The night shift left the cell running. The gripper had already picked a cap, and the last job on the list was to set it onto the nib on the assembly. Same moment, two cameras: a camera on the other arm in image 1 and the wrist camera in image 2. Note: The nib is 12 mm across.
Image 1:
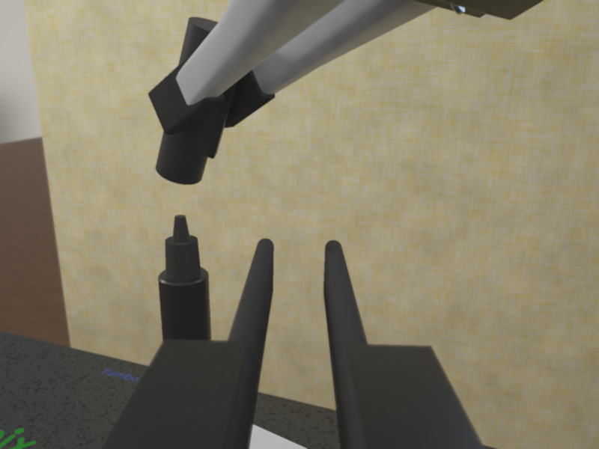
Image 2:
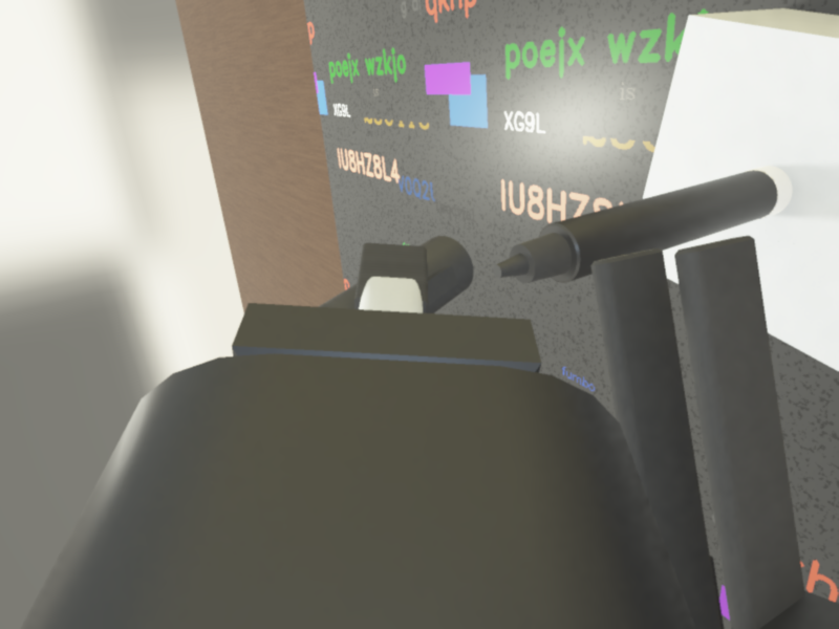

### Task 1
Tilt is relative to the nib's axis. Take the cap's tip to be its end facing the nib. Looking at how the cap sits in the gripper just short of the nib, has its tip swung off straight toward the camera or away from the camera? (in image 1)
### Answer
Its tip has swung 16° away from the camera.

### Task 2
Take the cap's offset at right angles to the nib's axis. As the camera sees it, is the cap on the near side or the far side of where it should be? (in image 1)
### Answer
the far side

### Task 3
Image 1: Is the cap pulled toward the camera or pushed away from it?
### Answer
pushed

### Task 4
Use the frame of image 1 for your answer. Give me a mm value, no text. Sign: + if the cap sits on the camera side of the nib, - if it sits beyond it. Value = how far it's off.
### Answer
-5.3

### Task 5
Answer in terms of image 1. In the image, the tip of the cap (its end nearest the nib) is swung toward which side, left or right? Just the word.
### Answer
left

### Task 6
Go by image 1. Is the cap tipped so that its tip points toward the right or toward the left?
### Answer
Its tip points toward the left.
